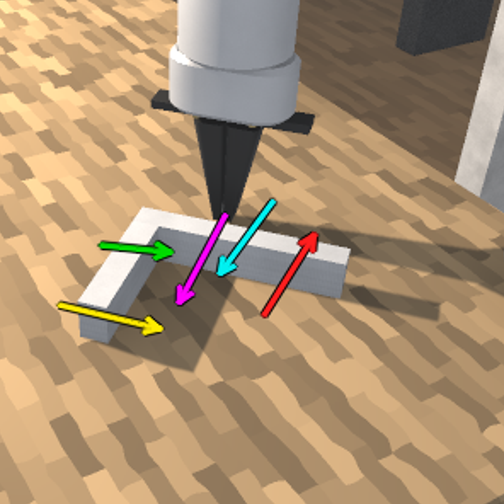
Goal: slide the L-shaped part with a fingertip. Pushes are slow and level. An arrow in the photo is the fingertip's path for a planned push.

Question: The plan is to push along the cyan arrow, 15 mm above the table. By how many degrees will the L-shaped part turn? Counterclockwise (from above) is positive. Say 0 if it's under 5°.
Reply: -20
